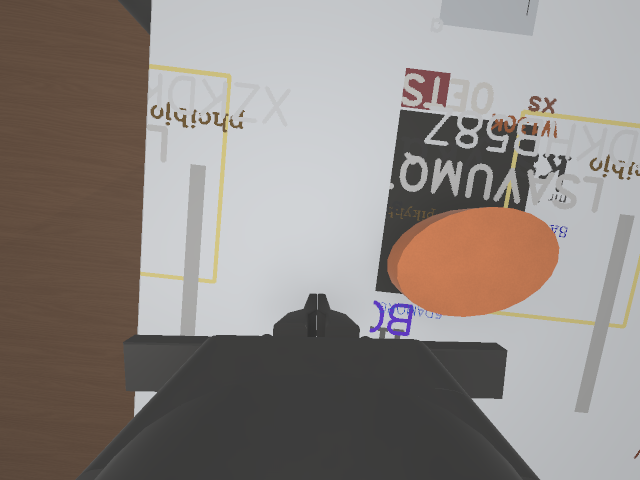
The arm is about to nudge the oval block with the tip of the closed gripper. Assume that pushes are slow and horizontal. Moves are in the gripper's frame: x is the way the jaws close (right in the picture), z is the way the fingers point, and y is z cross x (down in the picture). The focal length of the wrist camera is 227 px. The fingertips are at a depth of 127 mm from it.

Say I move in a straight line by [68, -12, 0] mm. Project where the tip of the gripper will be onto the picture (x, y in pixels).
[439, 295]

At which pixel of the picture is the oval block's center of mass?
[467, 260]

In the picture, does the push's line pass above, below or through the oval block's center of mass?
Below it

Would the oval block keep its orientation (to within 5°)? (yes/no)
no

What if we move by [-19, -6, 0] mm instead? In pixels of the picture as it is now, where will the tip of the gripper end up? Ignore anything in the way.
[283, 302]
